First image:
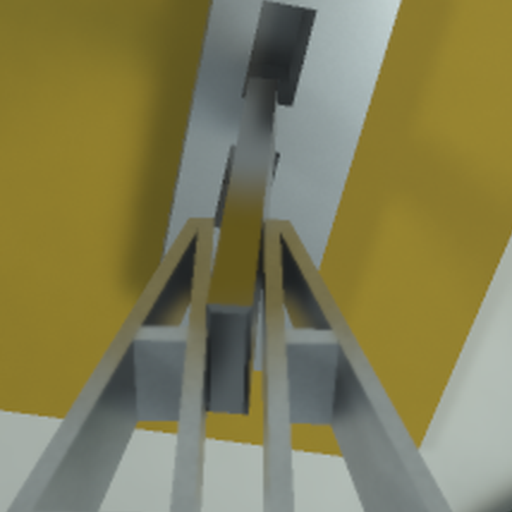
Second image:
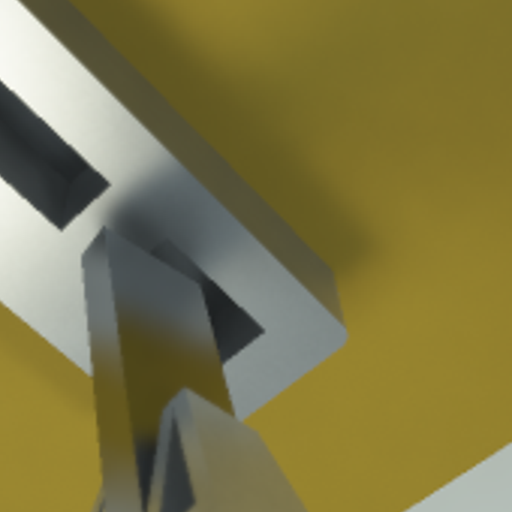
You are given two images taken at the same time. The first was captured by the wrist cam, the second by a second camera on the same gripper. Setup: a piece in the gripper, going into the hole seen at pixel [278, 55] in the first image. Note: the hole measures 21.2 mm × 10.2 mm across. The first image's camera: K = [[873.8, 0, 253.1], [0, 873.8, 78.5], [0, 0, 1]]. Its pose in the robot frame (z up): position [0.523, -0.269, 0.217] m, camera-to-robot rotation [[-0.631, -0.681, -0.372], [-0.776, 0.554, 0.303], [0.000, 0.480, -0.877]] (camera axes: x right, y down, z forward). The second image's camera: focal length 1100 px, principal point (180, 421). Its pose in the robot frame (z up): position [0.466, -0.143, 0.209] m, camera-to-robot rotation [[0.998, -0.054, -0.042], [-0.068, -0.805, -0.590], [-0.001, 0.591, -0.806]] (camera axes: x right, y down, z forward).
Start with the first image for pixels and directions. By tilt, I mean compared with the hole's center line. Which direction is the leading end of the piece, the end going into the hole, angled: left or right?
right
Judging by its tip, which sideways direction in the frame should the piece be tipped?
Left
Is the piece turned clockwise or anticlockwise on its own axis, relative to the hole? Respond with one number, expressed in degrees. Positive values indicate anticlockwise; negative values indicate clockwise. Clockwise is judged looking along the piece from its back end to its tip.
+10
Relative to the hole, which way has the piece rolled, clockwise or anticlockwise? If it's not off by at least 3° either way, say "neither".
Anticlockwise
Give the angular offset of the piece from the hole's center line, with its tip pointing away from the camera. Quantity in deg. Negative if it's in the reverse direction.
+6
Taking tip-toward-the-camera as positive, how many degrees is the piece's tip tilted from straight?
-6 degrees
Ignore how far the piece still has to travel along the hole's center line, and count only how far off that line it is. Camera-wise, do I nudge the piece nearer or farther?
nearer
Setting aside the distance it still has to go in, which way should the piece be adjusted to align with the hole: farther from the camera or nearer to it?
Nearer
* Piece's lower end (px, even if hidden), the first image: (262, 116)
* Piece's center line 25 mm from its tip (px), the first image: (253, 182)
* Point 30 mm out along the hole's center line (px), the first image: (282, 141)
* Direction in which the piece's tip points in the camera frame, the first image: [0.07, -0.39, 0.92]
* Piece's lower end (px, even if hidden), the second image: (141, 268)
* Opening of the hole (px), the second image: (192, 306)
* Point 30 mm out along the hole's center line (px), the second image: (194, 428)
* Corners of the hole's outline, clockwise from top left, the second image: (116, 281), (167, 237), (266, 331), (215, 370)
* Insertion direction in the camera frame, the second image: [0.00, -0.59, 0.81]
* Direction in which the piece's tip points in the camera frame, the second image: [-0.12, -0.59, 0.80]
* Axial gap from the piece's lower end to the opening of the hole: 4.4 mm
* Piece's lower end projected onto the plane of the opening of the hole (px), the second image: (141, 253)
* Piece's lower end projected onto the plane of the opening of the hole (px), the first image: (262, 104)
